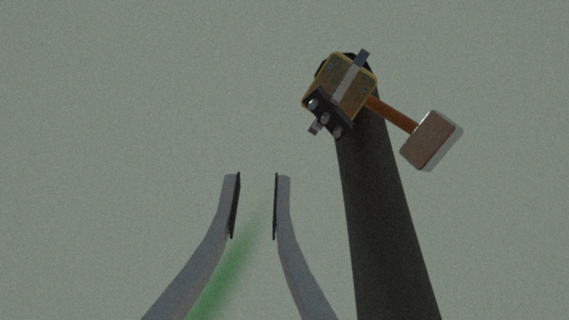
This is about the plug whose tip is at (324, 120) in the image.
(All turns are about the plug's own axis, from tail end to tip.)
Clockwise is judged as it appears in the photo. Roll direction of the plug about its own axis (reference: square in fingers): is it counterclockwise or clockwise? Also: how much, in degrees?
16 deg clockwise
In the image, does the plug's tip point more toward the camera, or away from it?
toward
